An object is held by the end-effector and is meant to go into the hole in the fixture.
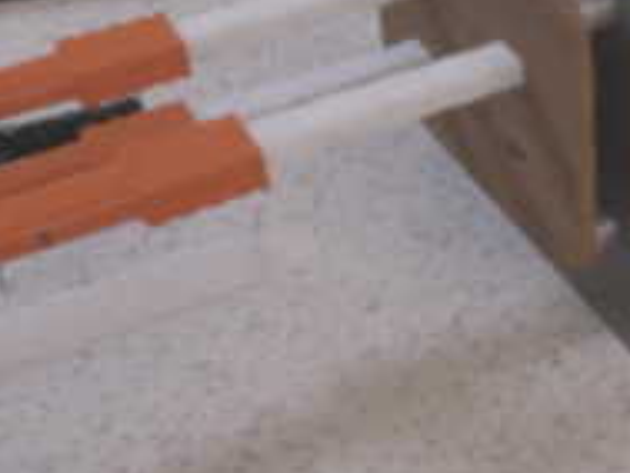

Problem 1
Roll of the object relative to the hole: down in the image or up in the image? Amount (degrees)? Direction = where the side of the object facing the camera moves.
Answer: Hard to tell from this view: somewhere between 3° up and 37° down. A closer look or another angle would help.
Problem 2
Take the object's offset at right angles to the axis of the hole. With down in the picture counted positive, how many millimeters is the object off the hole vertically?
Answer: 1 mm
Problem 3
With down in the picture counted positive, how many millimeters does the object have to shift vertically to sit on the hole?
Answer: -1 mm
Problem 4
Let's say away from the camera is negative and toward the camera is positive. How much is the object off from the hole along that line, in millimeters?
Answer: +3 mm
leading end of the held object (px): (314, 238)
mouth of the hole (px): (516, 151)
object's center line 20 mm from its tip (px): (144, 297)
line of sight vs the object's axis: 80°
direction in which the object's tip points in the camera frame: [0.87, -0.29, 0.41]
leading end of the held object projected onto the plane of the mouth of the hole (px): (529, 158)
